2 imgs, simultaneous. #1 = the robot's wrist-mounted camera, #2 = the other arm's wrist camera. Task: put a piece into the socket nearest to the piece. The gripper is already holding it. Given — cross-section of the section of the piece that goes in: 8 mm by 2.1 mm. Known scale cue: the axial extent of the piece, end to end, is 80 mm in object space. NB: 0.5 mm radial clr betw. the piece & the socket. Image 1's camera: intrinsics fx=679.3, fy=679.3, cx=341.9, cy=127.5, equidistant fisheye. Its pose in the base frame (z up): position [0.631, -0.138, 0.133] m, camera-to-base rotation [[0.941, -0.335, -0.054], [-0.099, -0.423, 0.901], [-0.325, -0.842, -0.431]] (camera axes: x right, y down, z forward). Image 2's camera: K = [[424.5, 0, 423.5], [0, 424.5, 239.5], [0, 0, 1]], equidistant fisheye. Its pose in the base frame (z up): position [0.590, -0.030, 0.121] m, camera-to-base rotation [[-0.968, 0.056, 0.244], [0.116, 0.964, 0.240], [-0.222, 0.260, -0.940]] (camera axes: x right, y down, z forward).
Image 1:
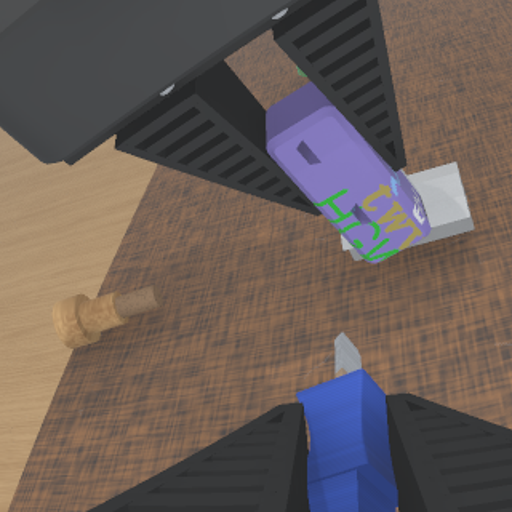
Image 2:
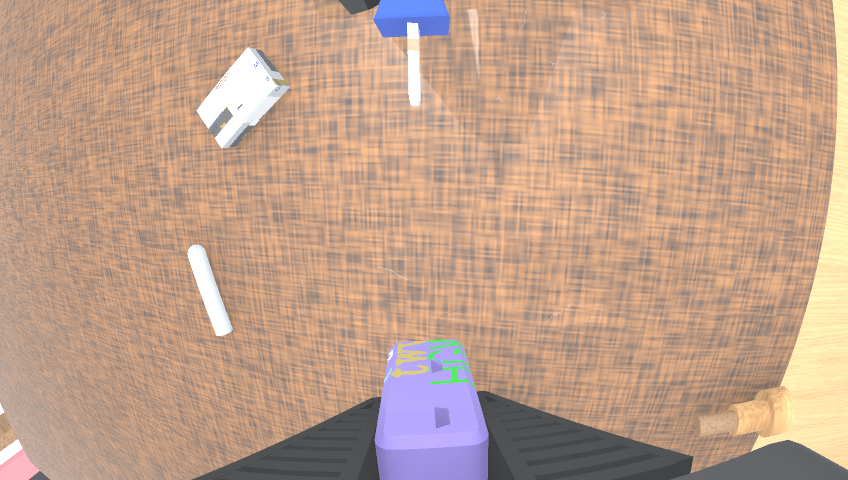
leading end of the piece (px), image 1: x=346, y=341
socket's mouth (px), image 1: x=307, y=154
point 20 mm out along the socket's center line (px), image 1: x=313, y=199
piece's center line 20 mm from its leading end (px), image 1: x=349, y=419
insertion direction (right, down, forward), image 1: [-0.11, -0.54, 0.84]
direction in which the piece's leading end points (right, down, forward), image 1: [-0.02, -0.47, 0.88]
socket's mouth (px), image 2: x=442, y=416
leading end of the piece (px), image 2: x=415, y=105
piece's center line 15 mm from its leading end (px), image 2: x=413, y=33
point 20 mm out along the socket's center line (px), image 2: x=438, y=331
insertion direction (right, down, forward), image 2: [0.05, 0.99, 0.12]
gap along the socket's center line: 65.2 mm
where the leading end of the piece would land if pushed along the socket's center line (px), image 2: x=432, y=410
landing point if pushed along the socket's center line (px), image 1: x=319, y=157
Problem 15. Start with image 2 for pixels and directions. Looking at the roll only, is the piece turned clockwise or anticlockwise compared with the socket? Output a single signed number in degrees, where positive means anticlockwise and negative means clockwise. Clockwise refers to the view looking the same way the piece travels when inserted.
-3
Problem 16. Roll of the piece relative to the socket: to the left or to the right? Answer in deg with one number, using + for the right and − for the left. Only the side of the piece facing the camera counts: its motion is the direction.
-3
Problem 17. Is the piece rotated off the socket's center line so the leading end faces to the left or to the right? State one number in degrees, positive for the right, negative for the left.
-2
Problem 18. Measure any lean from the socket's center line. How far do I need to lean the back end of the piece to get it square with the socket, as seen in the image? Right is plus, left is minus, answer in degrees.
-2°
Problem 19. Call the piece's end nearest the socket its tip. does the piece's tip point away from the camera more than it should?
yes
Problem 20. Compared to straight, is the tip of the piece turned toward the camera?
No
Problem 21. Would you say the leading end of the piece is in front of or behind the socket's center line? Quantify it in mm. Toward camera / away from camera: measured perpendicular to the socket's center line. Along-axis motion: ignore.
3.0 mm behind
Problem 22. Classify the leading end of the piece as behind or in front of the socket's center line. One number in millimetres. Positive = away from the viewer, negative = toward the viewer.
3.0
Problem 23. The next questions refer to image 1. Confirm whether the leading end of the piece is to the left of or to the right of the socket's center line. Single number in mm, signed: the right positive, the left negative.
3.2
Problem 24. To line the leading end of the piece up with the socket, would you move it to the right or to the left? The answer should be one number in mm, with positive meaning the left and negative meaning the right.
3.2
